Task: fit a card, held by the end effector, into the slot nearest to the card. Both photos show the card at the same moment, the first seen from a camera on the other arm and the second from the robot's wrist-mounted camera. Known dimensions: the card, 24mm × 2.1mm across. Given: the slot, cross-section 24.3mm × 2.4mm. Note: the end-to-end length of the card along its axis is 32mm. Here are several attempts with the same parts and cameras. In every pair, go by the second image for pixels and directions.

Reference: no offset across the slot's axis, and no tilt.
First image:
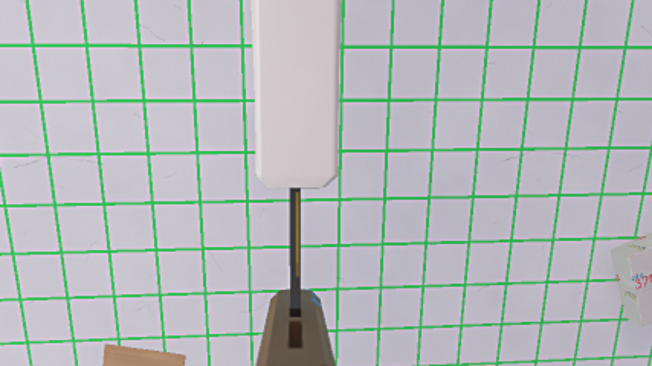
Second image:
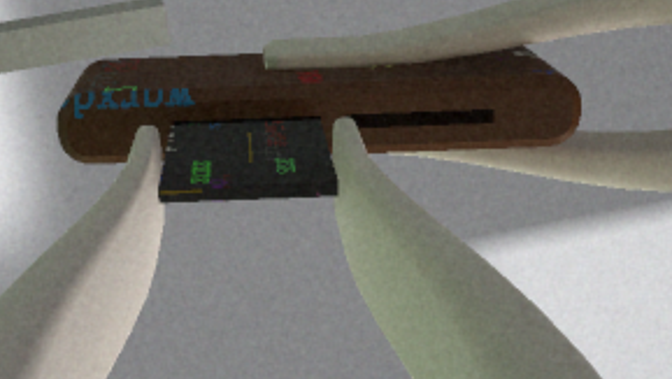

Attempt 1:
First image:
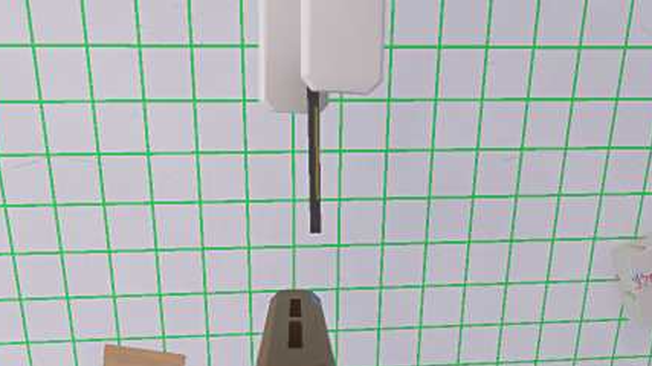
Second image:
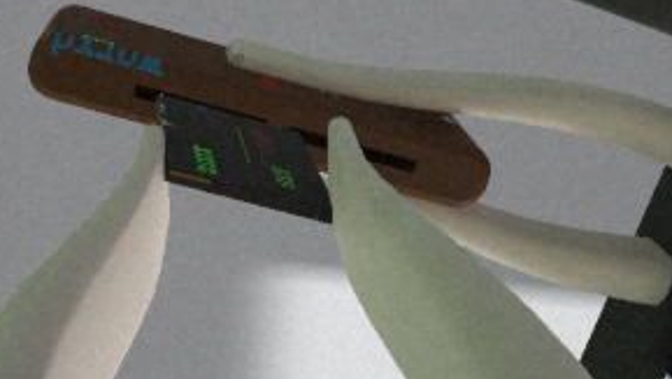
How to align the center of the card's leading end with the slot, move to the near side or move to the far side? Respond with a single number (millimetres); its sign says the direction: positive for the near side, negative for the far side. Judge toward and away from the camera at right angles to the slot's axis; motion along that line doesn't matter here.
-3
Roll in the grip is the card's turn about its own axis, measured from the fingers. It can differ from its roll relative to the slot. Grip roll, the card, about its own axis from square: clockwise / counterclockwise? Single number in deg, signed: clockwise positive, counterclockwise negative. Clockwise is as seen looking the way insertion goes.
21
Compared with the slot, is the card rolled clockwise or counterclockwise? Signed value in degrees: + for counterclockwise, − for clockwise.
-1
